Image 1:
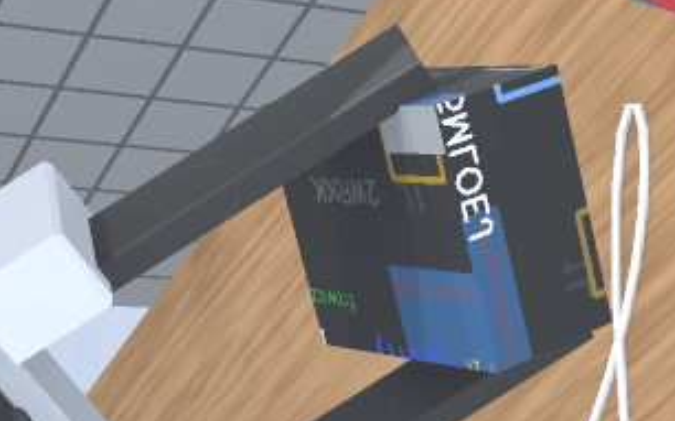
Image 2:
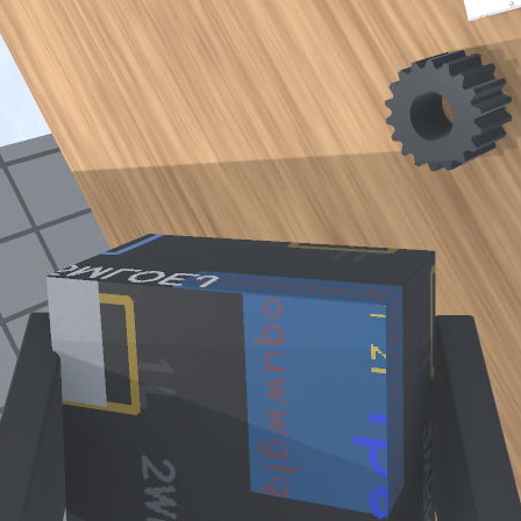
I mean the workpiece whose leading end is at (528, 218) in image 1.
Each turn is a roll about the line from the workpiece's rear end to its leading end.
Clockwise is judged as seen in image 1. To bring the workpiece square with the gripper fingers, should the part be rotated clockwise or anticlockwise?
Anticlockwise
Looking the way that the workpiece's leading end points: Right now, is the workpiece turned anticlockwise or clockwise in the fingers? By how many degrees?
24° anticlockwise
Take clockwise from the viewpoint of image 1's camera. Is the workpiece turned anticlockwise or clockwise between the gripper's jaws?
Clockwise
